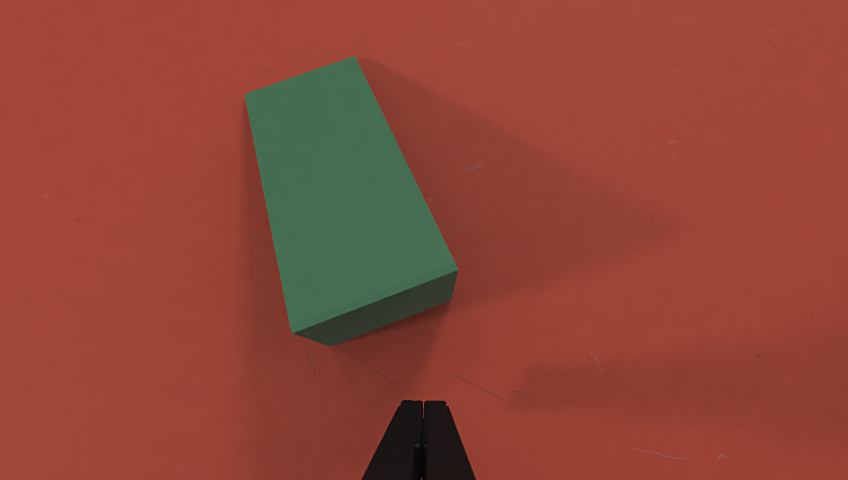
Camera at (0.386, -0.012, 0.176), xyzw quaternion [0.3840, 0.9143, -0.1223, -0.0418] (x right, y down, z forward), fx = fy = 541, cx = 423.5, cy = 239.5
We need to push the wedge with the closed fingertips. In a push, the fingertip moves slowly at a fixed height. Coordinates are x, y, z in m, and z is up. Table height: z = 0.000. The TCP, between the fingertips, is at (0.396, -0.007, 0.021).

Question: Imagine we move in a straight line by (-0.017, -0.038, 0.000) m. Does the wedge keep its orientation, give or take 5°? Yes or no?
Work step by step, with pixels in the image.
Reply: The push goes from (423, 422) to (371, 280).
In the image, it goes mostly up.
The center of mass is at (350, 215). Projected to the push's height, it's at (347, 210).
The push's line passes through the center of mass.
Pushing up, through the center of mass, slides it with almost no turn.
Answer: Yes

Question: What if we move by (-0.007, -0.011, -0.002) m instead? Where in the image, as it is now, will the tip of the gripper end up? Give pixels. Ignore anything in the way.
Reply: (413, 375)
